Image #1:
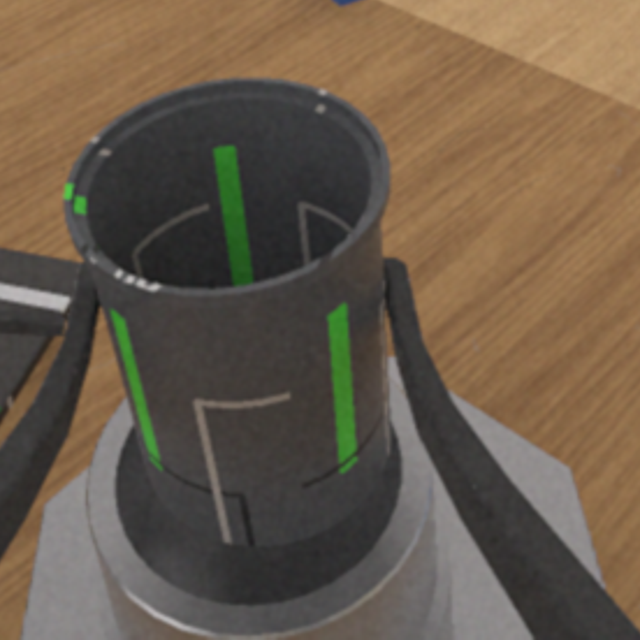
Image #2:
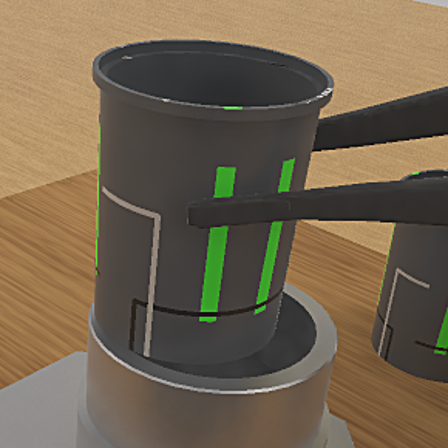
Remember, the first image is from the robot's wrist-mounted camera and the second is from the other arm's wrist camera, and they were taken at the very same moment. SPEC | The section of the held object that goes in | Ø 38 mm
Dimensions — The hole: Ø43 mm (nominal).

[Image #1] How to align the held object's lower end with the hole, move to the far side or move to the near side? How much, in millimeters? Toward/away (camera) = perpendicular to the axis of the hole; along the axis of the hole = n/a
near side, 6 mm
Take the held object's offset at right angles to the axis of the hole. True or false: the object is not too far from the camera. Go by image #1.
False
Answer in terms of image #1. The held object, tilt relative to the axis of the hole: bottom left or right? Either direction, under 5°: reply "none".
none
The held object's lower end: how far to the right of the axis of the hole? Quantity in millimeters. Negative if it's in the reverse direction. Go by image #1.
2
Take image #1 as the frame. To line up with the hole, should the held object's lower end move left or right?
left
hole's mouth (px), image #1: [257, 464]
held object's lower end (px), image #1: [266, 429]
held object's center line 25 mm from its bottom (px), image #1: [248, 313]
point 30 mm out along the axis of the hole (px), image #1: [234, 319]
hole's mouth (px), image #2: [212, 319]
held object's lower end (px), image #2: [184, 313]
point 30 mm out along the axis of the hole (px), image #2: [228, 184]
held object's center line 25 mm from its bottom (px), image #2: [197, 203]
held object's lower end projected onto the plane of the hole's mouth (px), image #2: [184, 315]
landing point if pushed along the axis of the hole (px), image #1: [266, 431]
